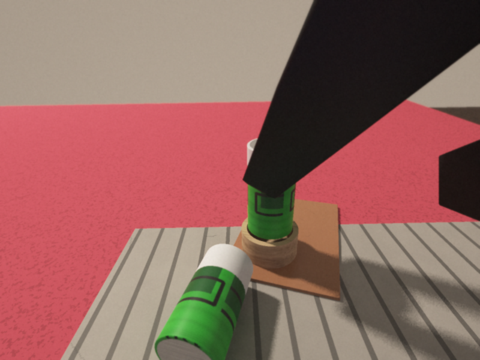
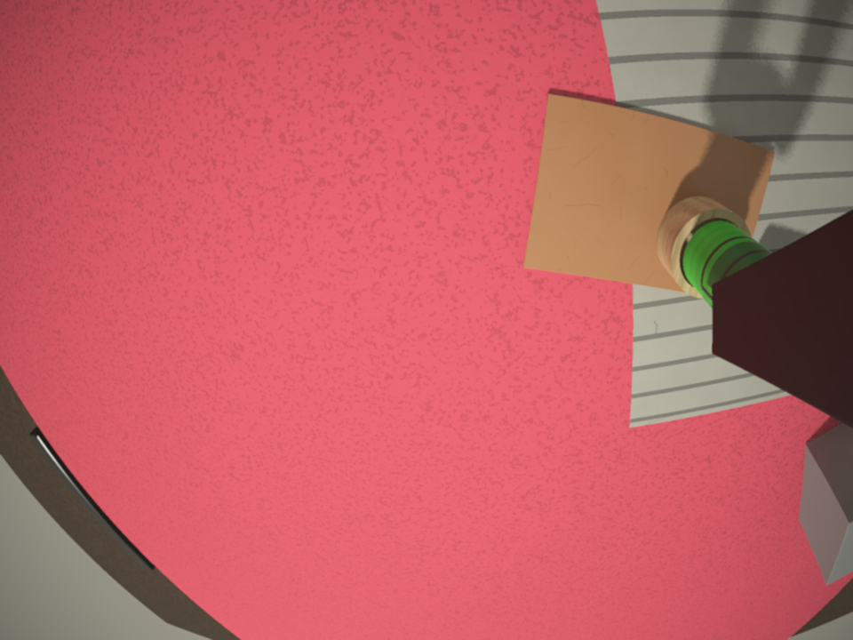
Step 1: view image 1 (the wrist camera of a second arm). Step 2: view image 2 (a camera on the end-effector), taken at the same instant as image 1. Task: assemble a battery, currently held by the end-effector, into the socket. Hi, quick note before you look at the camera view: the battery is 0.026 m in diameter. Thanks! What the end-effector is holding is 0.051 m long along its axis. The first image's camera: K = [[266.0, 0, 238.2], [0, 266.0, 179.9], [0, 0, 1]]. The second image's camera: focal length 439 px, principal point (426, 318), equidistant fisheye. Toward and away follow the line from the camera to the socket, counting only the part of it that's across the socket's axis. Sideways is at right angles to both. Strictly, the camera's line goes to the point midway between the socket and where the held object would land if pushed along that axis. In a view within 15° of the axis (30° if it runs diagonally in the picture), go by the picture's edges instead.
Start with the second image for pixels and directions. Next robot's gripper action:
It's lined up and straight, so slide it straight in.
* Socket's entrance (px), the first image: (269, 227)
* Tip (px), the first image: (269, 225)
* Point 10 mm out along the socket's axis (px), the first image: (270, 213)
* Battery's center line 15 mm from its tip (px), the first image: (270, 203)
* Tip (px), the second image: (715, 257)
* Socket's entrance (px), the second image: (713, 255)
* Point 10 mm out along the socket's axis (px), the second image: (726, 267)
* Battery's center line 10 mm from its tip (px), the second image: (728, 268)
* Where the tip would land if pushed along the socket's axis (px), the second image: (714, 255)
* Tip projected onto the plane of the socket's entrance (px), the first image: (269, 227)
